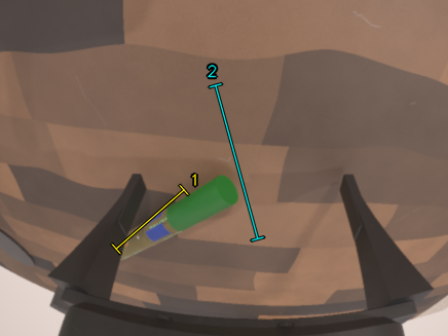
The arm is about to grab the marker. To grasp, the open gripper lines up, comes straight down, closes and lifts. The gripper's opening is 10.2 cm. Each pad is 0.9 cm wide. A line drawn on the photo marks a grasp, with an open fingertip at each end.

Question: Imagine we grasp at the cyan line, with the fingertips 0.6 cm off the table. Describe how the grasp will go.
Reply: A finger catches its edge, and pushes it aside.
